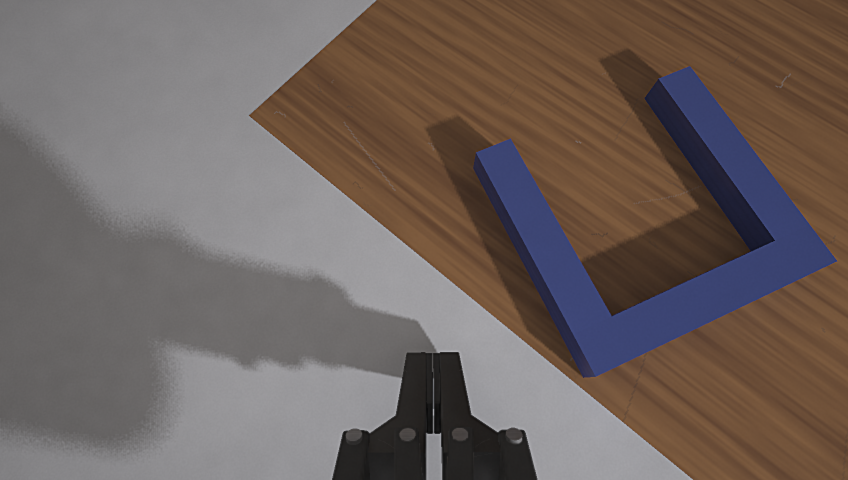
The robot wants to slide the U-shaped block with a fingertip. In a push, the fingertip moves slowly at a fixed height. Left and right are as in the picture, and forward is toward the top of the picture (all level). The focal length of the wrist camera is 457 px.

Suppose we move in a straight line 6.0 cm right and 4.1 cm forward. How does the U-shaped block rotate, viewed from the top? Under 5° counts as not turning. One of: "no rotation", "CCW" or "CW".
no rotation

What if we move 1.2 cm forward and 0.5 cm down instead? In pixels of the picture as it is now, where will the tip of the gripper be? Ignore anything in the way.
(432, 334)
